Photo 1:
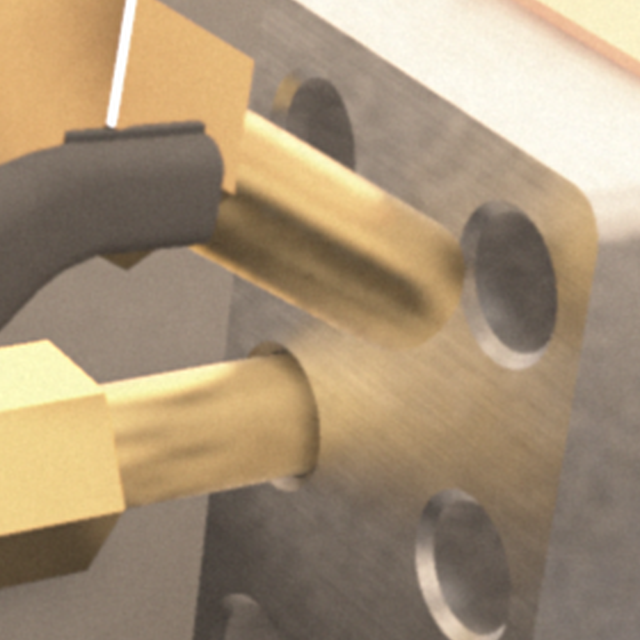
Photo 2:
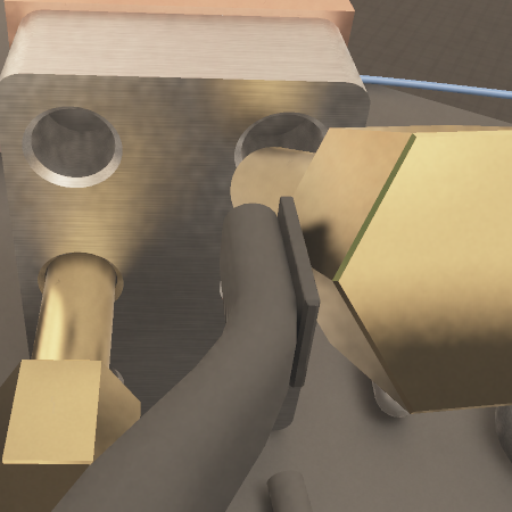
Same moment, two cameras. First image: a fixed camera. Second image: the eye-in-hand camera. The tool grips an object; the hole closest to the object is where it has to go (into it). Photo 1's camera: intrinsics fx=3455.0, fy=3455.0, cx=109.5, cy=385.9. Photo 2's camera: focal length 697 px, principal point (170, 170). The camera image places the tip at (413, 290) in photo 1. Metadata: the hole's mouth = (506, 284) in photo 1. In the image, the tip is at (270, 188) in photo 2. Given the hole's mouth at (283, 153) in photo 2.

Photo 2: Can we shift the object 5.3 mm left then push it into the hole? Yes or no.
No. That move goes the wrong way. Tilt the object's rear end 15.4 degrees left and 30.0 degrees to the far side, pivoting on its tip. Move the object 5.3 mm right. Then slide it straight in.
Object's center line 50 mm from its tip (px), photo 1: (216, 178)
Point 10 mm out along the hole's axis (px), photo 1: (452, 294)
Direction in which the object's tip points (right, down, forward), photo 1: [0.62, 0.30, 0.72]
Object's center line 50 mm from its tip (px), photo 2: (349, 218)
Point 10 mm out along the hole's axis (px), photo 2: (289, 177)
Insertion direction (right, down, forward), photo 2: [-0.01, -0.61, 0.79]
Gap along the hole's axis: 13.5 mm
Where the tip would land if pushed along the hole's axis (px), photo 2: (263, 157)
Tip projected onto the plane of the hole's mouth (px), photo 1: (485, 277)

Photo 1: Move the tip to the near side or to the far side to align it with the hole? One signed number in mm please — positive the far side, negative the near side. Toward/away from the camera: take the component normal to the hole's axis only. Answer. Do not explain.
-5.1

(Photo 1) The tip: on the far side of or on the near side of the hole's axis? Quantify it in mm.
Far side, 5.1 mm
